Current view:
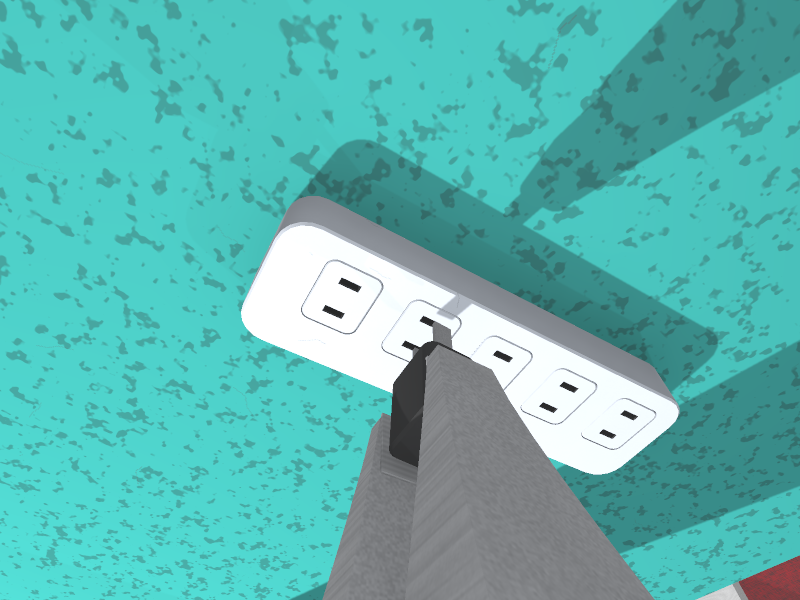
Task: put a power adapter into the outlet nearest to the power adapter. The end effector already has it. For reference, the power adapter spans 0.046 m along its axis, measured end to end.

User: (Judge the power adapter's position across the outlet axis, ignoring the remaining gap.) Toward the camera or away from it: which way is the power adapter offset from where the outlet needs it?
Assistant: Toward
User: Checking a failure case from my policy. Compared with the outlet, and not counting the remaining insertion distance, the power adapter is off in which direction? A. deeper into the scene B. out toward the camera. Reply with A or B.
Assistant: B
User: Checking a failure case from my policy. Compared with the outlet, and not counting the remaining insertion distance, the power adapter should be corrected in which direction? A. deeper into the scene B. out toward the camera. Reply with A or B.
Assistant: A
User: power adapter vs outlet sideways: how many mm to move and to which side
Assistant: 3.5 mm, left
